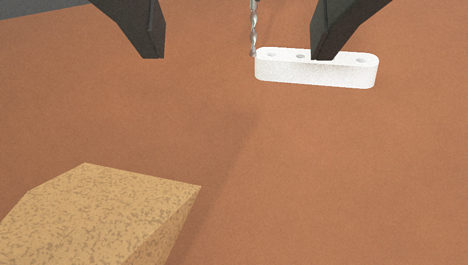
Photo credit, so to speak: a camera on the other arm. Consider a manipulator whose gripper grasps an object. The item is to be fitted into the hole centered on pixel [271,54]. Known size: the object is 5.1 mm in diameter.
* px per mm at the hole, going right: 1.5
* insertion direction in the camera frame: [0.04, 0.78, 0.62]

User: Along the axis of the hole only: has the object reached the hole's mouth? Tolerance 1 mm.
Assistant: yes
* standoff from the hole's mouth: 0.3 mm
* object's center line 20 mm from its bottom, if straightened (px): [252, 28]
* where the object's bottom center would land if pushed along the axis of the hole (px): [252, 56]

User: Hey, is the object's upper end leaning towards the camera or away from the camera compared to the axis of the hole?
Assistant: away

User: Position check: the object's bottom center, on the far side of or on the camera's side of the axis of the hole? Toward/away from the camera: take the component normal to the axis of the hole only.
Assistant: camera's side

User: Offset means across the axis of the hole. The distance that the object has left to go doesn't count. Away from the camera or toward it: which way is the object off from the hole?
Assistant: toward
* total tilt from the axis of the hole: 7°
